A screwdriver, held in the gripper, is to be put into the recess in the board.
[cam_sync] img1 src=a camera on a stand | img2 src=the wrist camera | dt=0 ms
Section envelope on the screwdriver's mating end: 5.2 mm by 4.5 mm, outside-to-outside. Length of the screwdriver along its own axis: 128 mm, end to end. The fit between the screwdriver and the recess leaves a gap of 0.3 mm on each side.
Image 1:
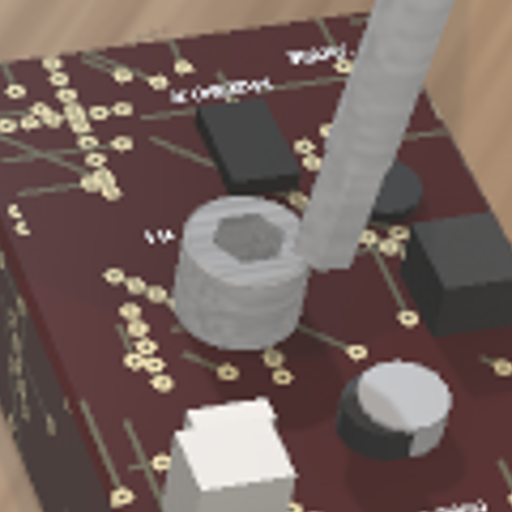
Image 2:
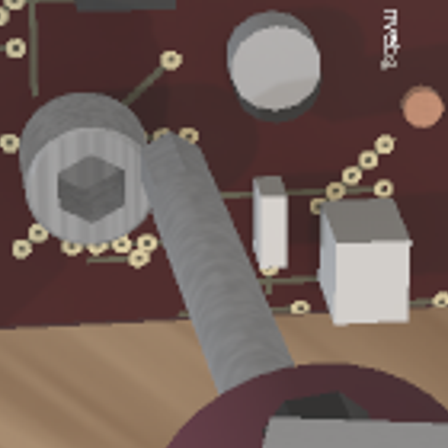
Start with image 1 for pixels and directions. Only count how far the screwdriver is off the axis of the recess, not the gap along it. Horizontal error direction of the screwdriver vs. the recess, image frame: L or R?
R
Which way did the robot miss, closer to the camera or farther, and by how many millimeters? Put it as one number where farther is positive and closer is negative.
-3.5 mm
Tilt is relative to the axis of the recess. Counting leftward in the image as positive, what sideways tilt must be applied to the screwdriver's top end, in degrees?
6°
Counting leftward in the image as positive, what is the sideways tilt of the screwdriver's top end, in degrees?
-6°
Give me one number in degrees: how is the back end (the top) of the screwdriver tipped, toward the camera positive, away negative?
-3°
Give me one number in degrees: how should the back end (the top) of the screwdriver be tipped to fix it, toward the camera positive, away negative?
+3°
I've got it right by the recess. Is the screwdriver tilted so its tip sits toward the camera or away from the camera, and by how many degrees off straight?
Tip toward the camera, 3°
